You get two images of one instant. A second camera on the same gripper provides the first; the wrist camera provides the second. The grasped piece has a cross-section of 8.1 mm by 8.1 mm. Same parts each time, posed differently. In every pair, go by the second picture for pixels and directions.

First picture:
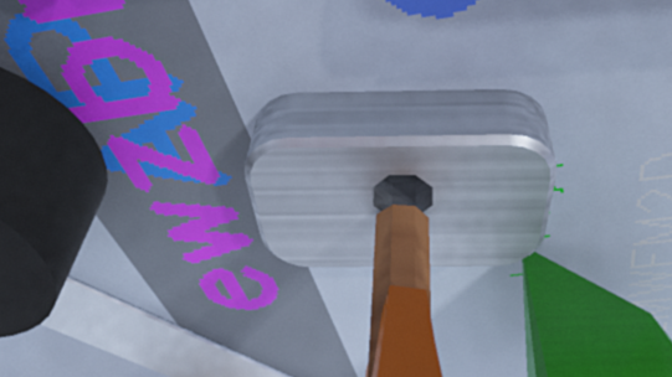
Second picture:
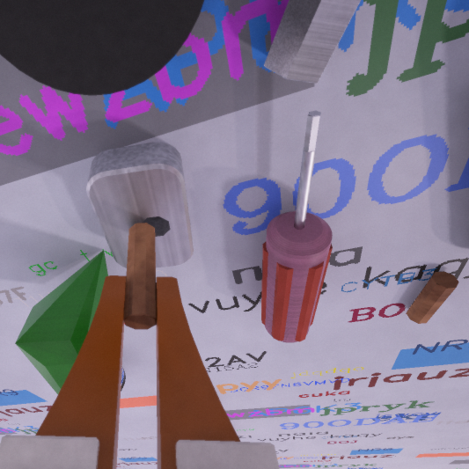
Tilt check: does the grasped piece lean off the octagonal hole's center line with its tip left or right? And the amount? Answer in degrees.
0°
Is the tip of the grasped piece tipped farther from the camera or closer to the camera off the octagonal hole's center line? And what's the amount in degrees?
0°
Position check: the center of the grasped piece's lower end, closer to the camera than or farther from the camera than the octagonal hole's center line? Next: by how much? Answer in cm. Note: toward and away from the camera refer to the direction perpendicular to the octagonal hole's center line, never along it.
0.05 cm farther
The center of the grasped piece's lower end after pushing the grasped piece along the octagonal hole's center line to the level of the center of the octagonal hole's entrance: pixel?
(142, 228)

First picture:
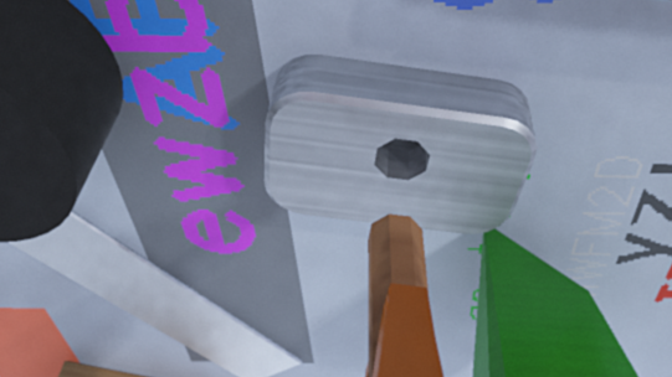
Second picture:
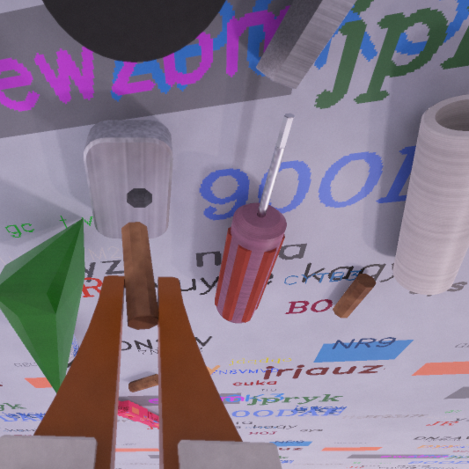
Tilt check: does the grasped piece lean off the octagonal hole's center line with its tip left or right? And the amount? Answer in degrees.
6° left
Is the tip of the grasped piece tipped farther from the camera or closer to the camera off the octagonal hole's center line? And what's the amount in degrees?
2° closer
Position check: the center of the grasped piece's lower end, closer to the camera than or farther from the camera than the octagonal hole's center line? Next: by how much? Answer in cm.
0.06 cm closer
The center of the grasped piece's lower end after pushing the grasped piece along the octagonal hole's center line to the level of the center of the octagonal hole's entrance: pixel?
(135, 196)

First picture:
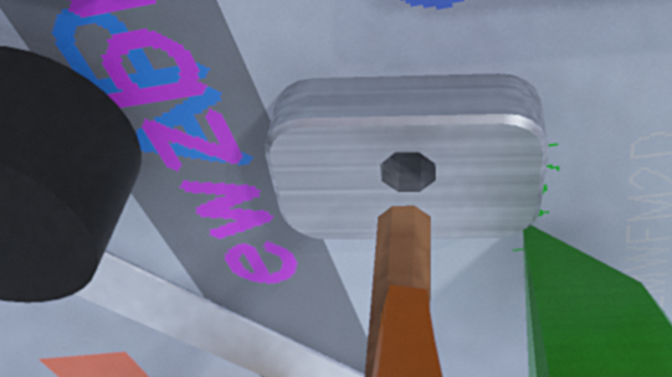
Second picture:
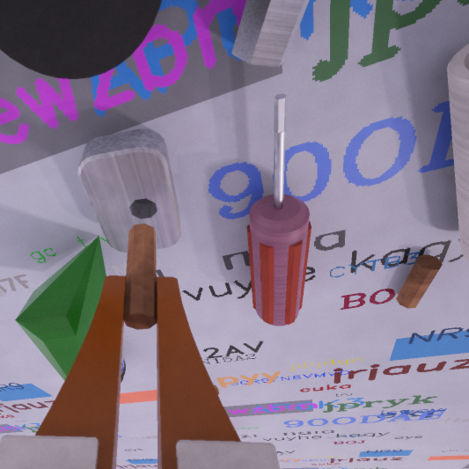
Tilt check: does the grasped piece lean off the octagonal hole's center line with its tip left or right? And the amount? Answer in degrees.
1° left
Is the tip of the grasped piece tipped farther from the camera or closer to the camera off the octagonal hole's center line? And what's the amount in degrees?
0°
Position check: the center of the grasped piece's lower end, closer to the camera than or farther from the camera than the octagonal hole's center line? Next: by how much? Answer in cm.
0.02 cm closer
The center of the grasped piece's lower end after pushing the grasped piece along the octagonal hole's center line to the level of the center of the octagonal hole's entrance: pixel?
(143, 208)

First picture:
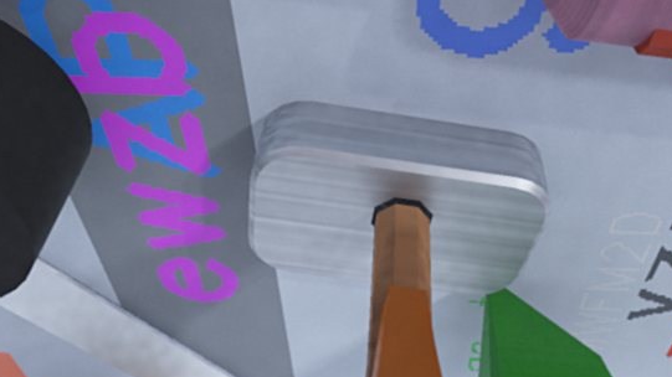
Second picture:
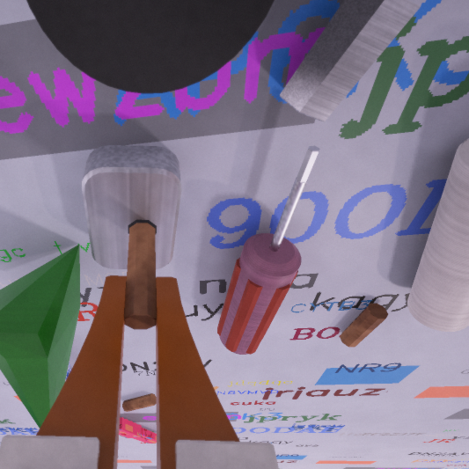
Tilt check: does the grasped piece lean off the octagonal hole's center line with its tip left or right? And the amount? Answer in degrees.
0°
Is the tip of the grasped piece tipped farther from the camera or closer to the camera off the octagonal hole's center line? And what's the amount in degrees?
0°
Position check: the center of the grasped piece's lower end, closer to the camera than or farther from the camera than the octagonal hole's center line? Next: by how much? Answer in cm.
0.00 cm
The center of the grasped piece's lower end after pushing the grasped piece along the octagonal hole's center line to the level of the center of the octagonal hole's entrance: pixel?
(142, 229)
